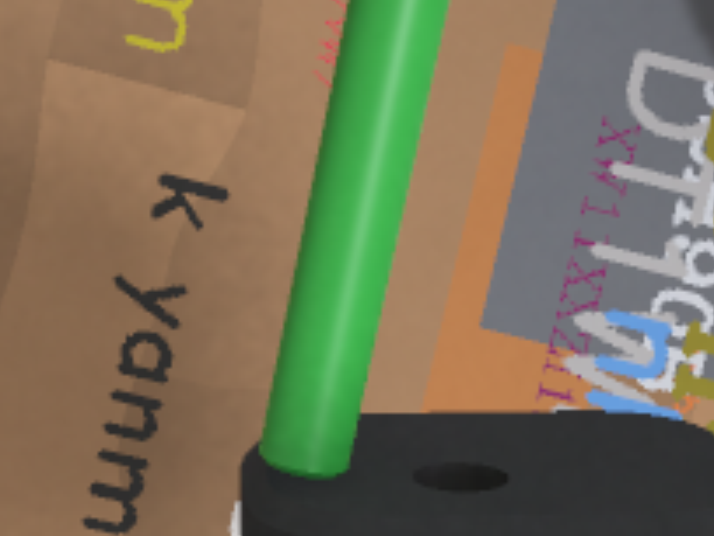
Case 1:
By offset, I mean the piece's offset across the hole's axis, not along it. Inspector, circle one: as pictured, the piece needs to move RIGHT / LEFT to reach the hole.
Right
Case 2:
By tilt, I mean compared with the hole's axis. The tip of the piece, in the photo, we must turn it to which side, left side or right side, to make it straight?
right
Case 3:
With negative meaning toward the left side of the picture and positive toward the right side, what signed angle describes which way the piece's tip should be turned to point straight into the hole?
+11.0°
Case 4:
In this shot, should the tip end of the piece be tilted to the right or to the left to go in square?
It should be tilted to the right.
